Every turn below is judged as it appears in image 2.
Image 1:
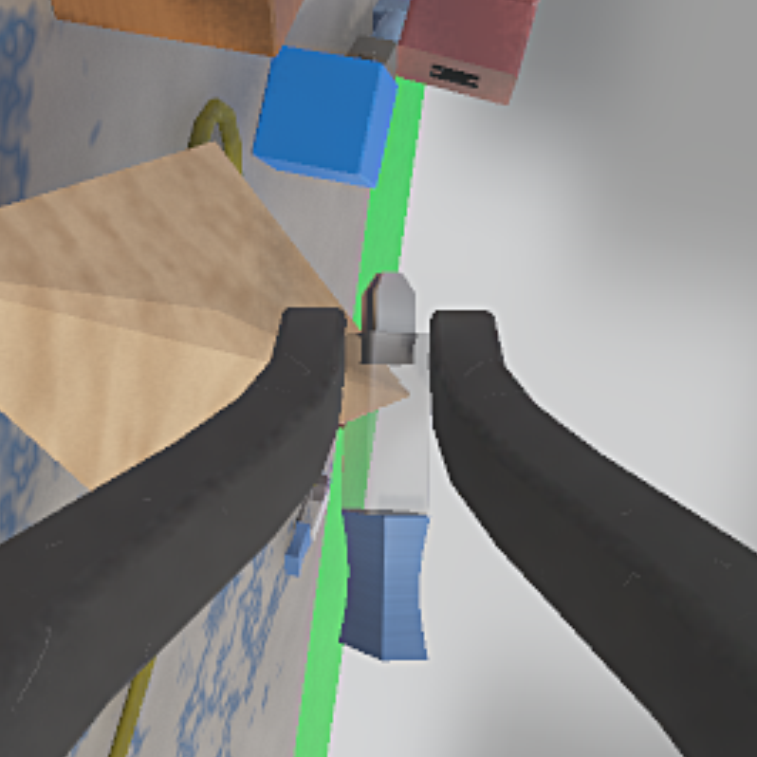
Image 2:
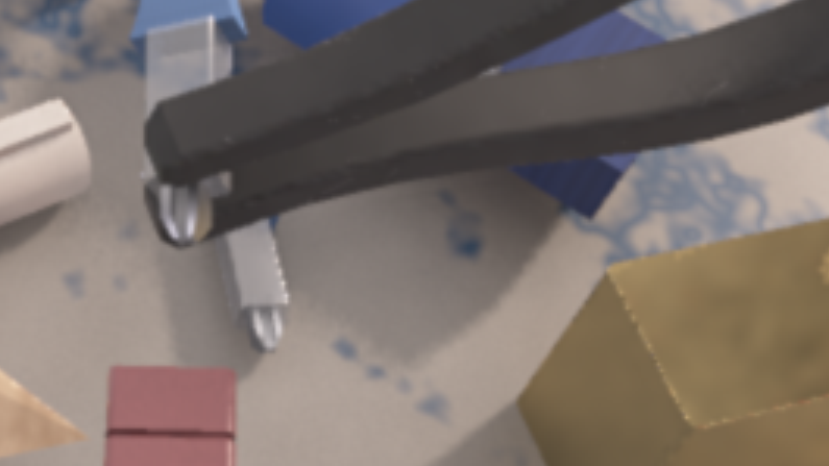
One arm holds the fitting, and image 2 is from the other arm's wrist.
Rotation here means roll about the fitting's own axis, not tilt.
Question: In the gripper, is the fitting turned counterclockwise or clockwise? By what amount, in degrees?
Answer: Counterclockwise, 22°
